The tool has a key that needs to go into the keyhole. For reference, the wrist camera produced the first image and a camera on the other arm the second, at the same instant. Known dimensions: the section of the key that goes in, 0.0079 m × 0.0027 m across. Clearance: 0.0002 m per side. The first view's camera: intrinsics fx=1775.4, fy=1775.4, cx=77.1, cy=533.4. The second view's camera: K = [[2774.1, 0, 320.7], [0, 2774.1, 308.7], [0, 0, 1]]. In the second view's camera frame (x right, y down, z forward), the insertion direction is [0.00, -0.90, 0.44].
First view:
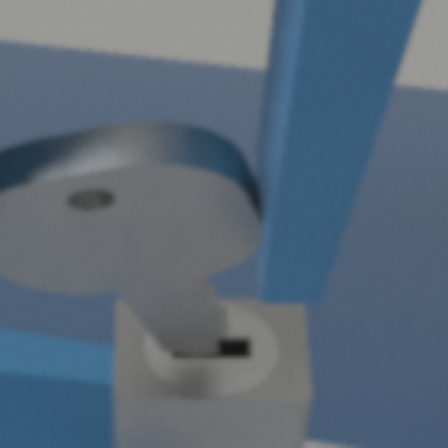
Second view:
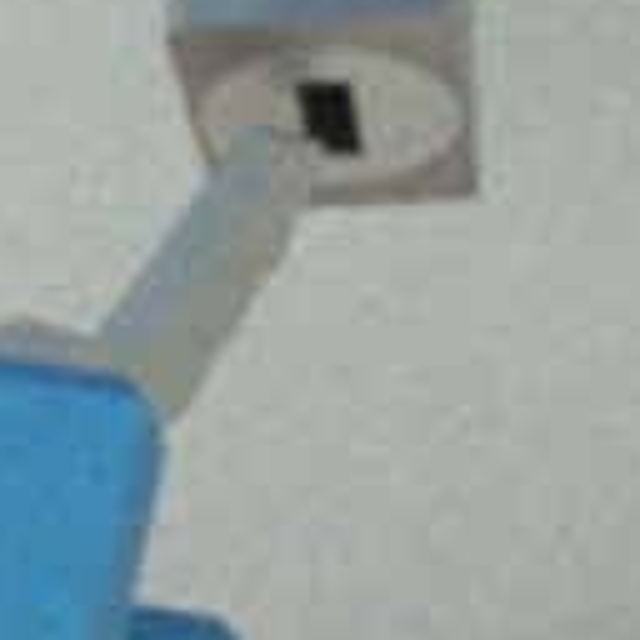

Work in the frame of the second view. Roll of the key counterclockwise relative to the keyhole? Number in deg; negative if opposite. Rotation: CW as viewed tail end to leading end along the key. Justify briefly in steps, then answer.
Across its leading end, its midline runs from x=276, y=145 to x=322, y=160
Matched to the keyhole, that would run from x=276, y=145 to x=322, y=160
So it's rolled about 0°
So: 0
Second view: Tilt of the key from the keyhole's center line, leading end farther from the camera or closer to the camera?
Farther
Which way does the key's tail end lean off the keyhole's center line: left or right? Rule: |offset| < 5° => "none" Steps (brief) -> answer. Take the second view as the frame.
Leading end at x=299, y=152
10 mm back along its center line: x=210, y=277
If it were straight, that would be at x=298, y=324
The difference has a component of 87.5 px left
At about 19.7 px/mm, that's 87.5 / 19.7 = 4.4 mm
Its tail end leans asin(4.4 / 10) = 26° that way, so its leading end points right
So: Left
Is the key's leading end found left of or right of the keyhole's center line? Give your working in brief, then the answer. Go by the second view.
Leading end at x=299, y=152, keyhole at x=329, y=119
Gap along the axis ≈ 2.3 mm
Pushed straight in, it lands at x=299, y=114
Its miss has a component of 30.2 px left
Scale that way ≈ 18.84 px/mm
Offset = 30.2 / 18.84 = 1.6 mm
So: Left
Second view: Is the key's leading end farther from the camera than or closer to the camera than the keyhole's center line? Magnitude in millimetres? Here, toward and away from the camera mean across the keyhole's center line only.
Closer, 0.5 mm
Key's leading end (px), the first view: x=206, y=342
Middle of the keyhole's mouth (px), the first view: x=211, y=347
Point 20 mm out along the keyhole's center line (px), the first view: x=223, y=197
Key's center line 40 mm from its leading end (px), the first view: x=89, y=178
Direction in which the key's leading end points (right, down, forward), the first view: [0.31, 0.23, 0.92]
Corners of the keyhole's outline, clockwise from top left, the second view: x=291, y=81, x=351, y=77, x=366, y=155, x=309, y=158
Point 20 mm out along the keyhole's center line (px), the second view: x=330, y=466
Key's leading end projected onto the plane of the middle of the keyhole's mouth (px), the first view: x=205, y=358
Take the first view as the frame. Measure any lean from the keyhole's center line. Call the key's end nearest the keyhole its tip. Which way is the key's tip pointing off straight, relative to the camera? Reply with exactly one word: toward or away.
away
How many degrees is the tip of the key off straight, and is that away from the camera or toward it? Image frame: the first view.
27°, away from the camera
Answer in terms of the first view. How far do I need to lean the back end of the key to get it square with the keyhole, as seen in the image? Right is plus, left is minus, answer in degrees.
15°
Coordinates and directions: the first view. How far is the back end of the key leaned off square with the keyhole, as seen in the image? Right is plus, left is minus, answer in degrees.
-15°
